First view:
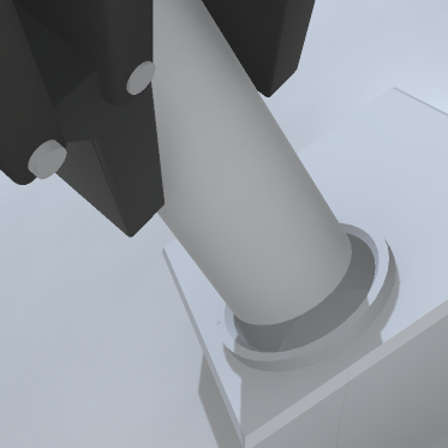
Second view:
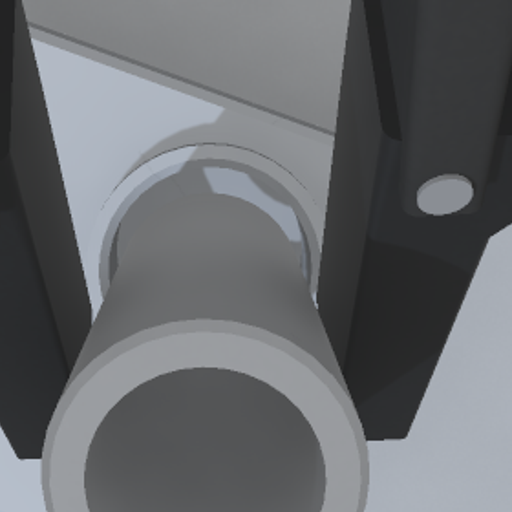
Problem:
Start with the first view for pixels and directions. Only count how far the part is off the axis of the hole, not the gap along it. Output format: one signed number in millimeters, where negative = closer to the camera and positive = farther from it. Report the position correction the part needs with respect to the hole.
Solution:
-1.3
